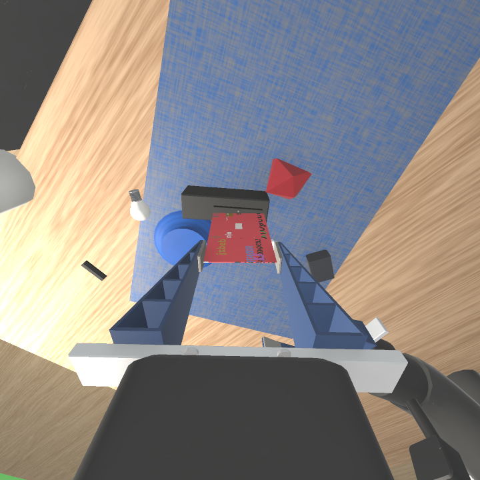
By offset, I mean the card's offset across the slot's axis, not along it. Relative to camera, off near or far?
Far
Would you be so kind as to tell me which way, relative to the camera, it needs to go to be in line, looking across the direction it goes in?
Toward the camera
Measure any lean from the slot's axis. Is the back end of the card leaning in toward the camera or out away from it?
away
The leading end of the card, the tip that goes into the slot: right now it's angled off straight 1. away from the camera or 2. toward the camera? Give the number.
2
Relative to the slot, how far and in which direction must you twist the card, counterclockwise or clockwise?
Twist it 3° clockwise.
